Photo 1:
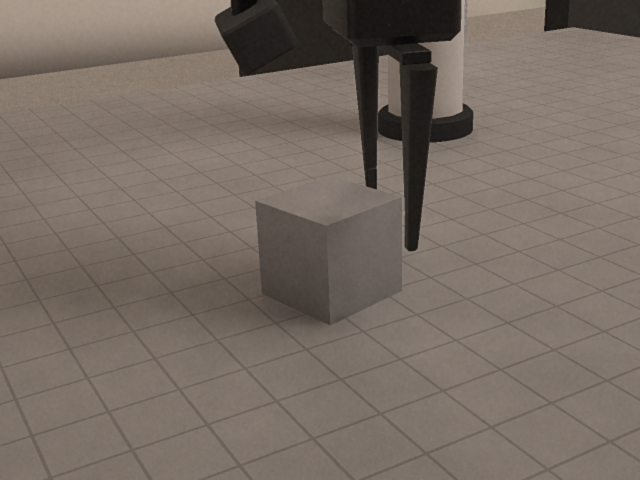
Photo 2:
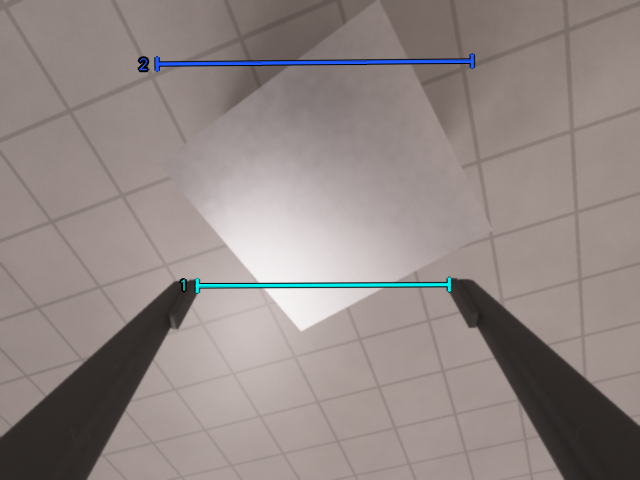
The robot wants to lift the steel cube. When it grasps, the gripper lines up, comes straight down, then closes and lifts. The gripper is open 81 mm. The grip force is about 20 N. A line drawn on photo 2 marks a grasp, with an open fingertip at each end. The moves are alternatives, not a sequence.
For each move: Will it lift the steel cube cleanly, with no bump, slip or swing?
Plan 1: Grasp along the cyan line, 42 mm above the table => No
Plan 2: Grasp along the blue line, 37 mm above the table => No
